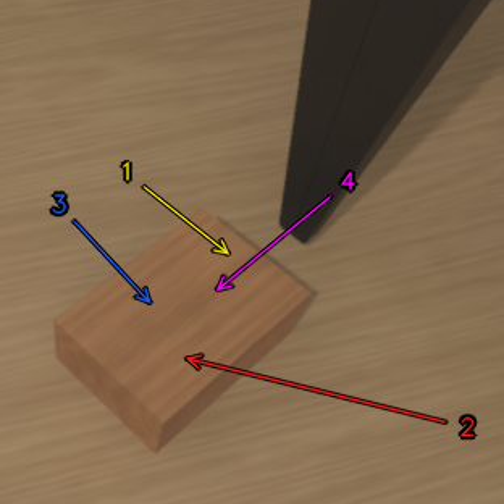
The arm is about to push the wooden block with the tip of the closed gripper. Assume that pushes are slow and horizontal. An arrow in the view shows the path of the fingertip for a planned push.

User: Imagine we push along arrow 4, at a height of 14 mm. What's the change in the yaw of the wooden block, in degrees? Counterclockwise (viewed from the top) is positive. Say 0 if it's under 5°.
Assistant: 0
